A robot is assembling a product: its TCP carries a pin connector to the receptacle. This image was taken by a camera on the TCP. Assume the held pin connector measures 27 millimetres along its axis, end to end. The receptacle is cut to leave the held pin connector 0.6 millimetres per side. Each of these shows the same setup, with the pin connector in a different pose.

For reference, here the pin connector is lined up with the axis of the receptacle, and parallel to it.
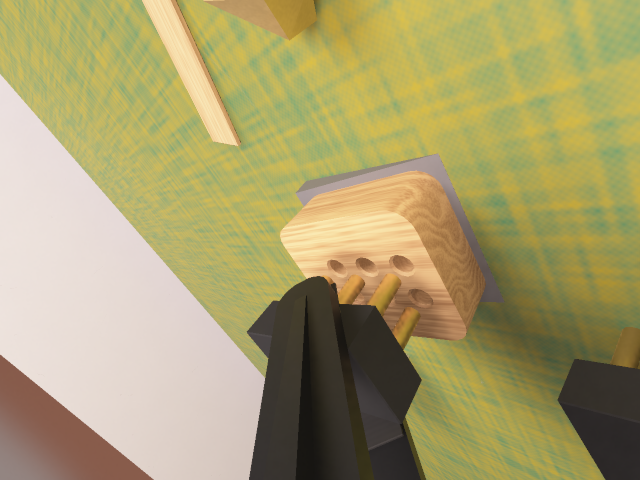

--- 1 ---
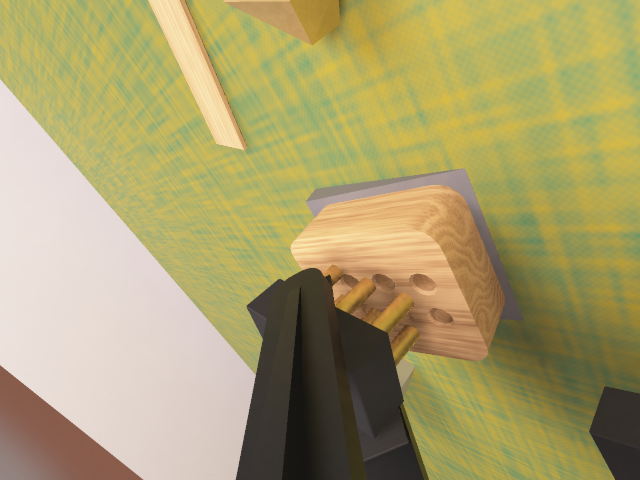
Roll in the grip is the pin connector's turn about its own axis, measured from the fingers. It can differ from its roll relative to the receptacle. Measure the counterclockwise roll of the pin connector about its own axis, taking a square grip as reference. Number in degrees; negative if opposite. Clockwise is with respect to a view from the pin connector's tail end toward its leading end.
-16
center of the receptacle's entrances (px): (392, 299)
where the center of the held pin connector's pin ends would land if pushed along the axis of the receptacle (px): (377, 292)

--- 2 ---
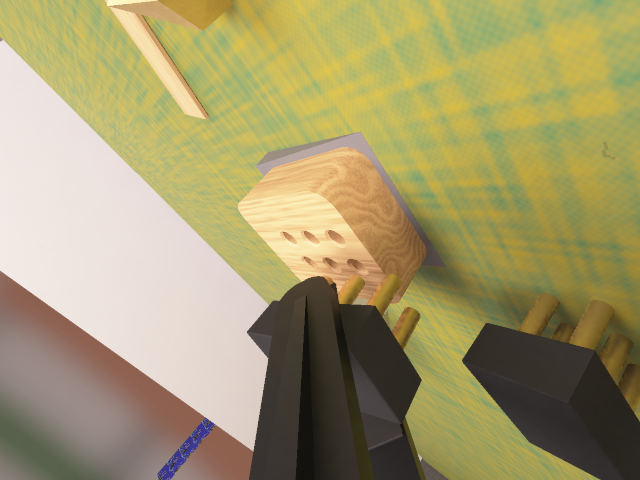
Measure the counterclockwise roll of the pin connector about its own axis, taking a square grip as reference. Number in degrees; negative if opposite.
0
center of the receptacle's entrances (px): (321, 252)
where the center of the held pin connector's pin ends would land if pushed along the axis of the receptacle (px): (378, 279)

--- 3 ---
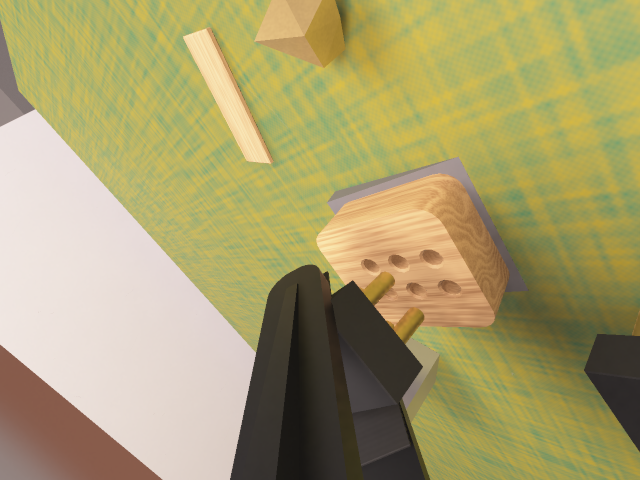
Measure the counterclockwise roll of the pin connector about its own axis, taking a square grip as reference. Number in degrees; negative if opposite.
24
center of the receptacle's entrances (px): (407, 277)
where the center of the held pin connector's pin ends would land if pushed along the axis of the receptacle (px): (401, 268)

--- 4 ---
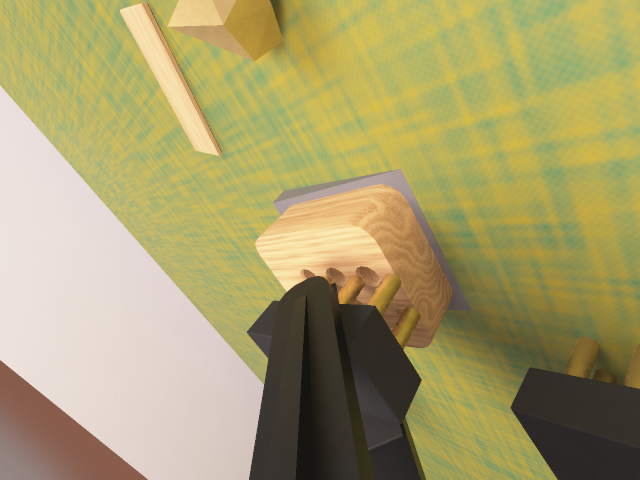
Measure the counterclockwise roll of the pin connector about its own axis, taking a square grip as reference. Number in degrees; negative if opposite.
0
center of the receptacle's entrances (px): (346, 291)
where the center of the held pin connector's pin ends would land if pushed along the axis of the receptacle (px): (369, 293)

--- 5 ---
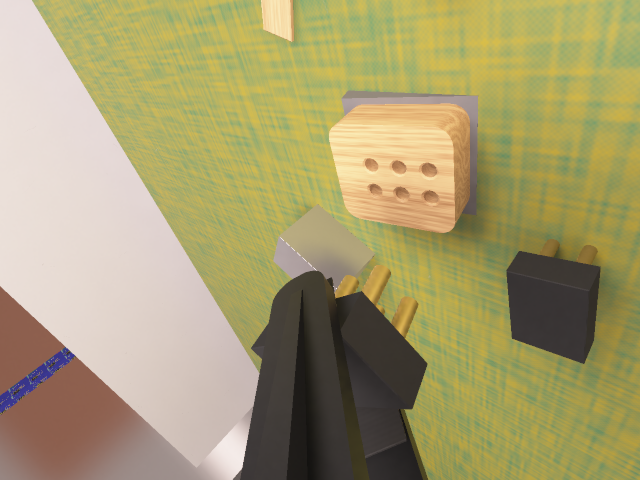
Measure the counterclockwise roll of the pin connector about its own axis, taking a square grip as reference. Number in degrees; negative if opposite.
11
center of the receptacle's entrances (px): (399, 181)
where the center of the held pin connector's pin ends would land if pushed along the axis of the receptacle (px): (436, 186)

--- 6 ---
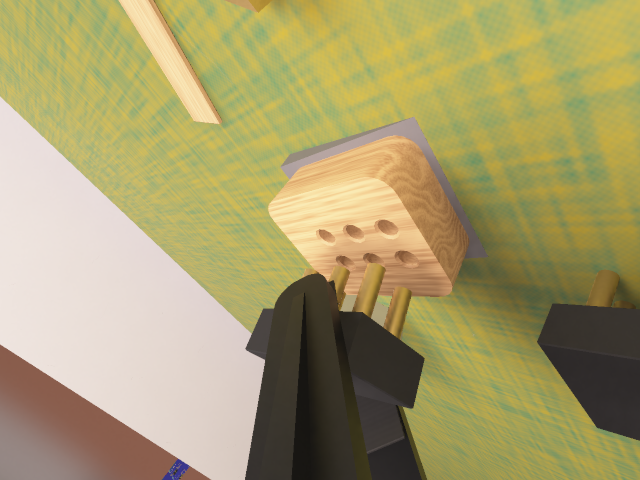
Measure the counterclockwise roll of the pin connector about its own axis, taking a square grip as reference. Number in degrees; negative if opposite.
2
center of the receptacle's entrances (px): (364, 248)
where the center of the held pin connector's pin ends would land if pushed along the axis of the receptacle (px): (374, 247)

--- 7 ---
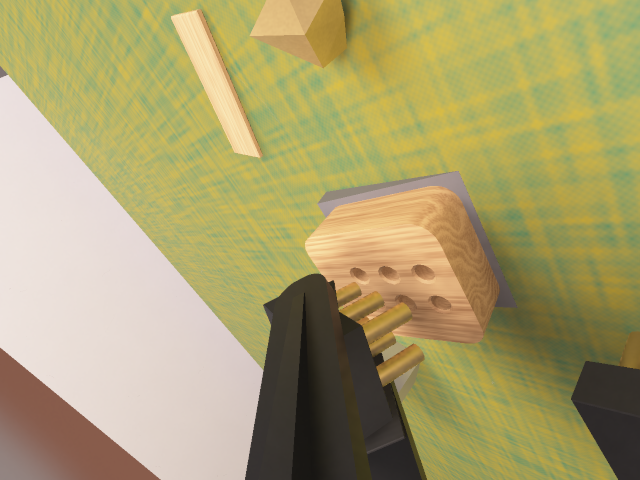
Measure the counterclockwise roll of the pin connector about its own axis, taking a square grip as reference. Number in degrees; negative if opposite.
3
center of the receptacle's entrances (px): (397, 289)
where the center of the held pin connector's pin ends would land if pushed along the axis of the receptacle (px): (406, 281)
